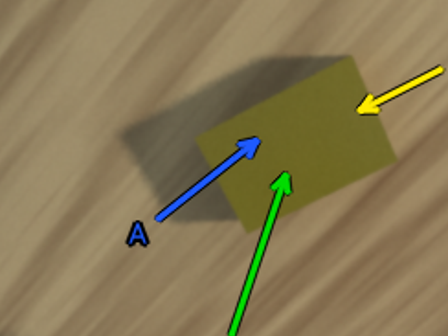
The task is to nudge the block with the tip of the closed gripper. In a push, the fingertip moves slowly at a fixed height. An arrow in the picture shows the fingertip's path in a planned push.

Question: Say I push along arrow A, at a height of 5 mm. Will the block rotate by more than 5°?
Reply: Yes.
